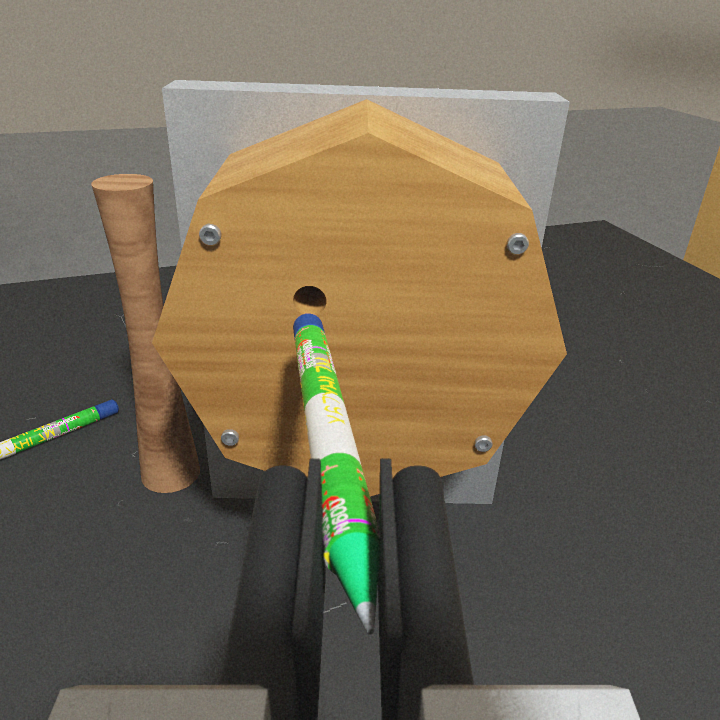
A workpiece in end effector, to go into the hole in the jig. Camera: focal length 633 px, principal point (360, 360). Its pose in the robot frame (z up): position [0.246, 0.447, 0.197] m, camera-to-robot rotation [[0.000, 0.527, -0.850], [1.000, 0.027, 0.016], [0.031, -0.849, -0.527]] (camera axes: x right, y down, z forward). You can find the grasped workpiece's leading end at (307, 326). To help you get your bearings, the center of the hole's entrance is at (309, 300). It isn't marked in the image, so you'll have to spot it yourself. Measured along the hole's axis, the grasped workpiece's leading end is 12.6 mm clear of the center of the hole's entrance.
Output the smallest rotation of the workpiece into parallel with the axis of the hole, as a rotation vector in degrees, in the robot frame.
[0, 10, -8]

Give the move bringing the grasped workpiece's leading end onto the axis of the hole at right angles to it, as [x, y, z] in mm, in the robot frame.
[0.0, -0.3, 1.0]

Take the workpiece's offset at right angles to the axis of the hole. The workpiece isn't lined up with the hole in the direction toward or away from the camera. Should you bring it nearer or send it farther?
Nearer

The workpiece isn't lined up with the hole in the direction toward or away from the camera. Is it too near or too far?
Too far

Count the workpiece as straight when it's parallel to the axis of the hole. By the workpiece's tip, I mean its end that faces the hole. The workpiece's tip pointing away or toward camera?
away

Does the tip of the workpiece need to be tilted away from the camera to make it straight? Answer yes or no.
no

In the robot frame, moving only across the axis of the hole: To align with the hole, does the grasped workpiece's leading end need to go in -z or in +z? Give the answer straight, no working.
+z

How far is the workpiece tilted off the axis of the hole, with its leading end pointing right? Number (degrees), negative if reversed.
-6

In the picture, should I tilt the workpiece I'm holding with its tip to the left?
No

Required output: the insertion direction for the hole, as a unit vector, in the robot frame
[-1.00, 0.00, 0.00]

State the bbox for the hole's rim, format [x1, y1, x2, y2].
[293, 285, 326, 315]

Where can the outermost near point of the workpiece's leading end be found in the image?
(309, 316)

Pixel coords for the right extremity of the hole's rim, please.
(326, 303)

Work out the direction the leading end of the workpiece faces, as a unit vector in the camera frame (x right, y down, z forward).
[-0.14, -0.37, 0.92]

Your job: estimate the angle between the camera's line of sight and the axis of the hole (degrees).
27

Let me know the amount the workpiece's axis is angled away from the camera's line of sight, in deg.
19

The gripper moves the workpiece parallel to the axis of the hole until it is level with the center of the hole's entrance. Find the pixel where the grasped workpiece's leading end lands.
(310, 304)

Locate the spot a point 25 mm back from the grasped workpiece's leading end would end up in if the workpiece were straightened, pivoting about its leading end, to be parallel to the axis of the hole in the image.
(299, 380)
